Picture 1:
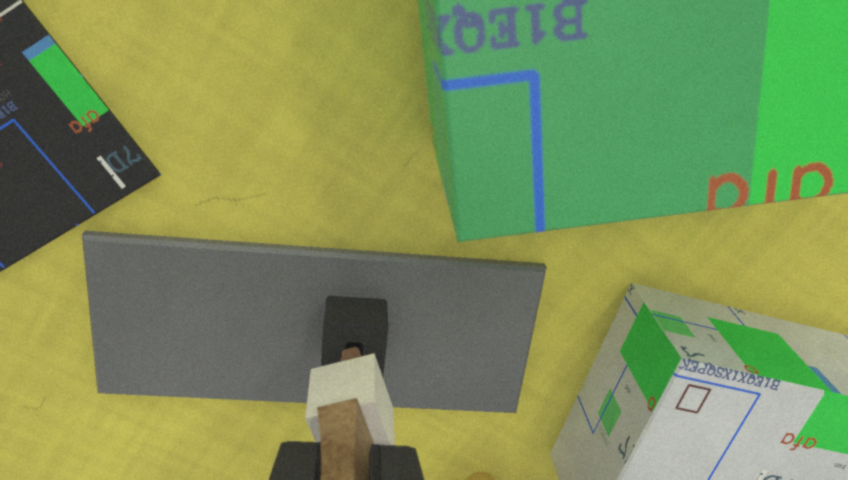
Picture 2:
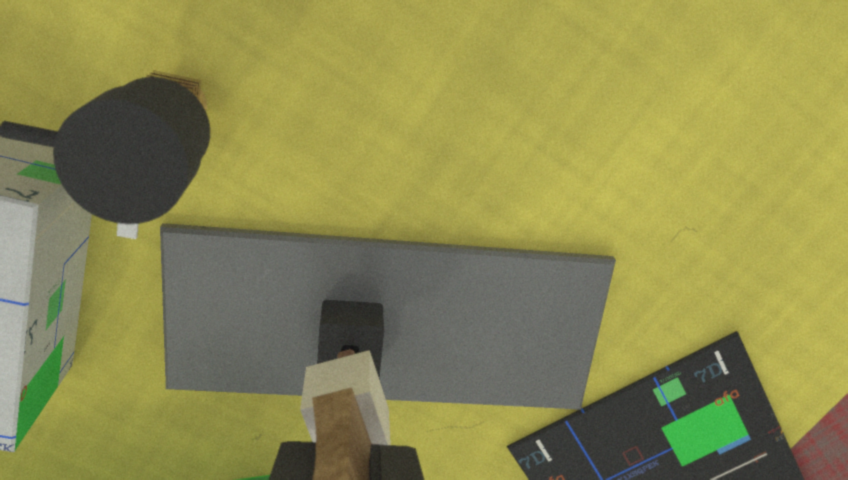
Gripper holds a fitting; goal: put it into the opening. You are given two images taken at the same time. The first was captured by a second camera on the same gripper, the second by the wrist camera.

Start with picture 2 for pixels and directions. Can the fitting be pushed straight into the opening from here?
No. Roll the fitting 21° clockwise, as seen from its tail end. Then slide it straight in.
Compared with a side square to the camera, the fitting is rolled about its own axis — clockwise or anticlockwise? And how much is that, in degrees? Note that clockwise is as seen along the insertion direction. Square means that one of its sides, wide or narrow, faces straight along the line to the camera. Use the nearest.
anticlockwise, 19°
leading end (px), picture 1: (353, 359)
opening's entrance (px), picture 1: (353, 355)
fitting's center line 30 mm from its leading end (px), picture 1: (350, 453)
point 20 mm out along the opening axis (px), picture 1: (351, 410)
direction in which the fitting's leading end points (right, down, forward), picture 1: [-0.07, -0.46, 0.88]
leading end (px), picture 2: (349, 362)
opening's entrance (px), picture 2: (349, 358)
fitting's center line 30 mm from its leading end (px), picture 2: (345, 445)
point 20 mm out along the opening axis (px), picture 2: (347, 411)
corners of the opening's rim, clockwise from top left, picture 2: (341, 344), (359, 345), (357, 371), (339, 370)
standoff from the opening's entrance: 2 mm
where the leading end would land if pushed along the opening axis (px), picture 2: (349, 358)
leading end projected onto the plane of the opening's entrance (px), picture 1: (353, 355)
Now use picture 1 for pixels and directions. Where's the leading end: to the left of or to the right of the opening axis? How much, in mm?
0 mm
